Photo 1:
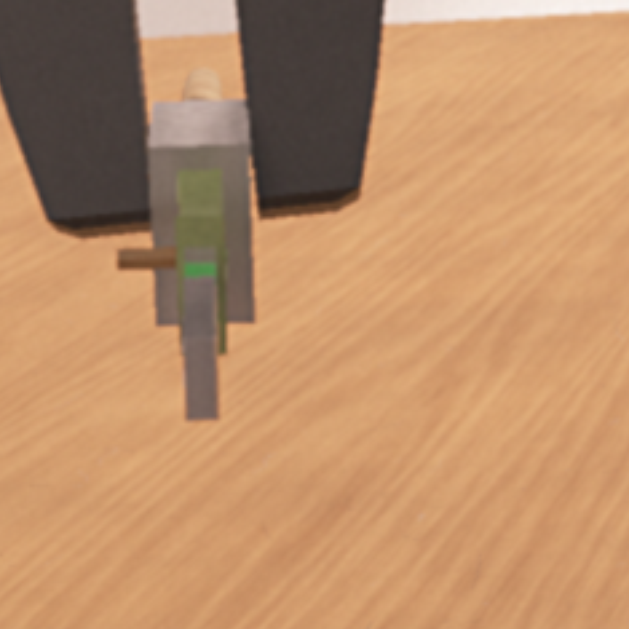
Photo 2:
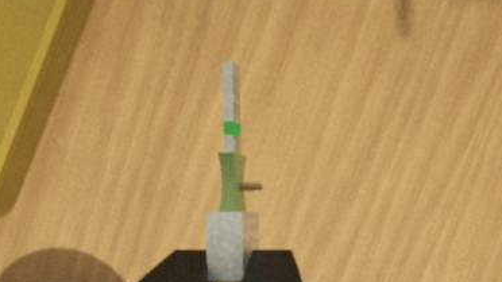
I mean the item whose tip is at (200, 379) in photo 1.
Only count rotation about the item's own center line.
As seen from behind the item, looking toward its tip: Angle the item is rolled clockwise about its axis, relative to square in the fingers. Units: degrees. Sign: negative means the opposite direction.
-4
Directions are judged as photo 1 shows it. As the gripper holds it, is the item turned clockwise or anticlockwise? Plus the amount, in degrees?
4° clockwise
